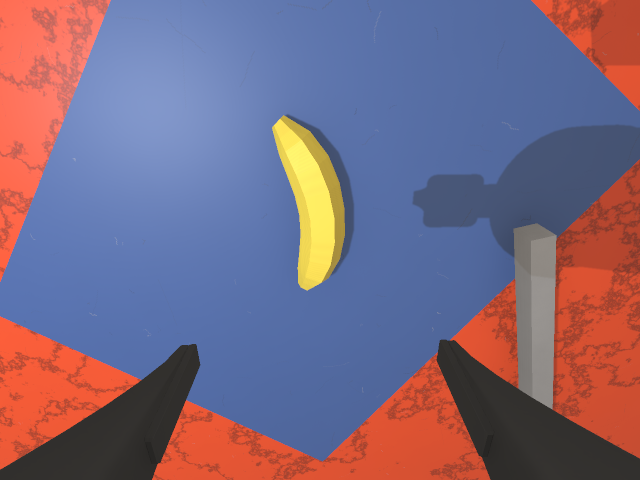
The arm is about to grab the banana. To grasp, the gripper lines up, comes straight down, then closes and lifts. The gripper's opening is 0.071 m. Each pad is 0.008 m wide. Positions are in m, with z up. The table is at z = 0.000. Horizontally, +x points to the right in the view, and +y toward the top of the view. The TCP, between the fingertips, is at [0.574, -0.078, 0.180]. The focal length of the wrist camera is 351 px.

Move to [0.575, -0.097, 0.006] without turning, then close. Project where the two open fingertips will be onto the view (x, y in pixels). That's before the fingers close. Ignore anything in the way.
[272, 216] and [364, 214]

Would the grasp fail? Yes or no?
No
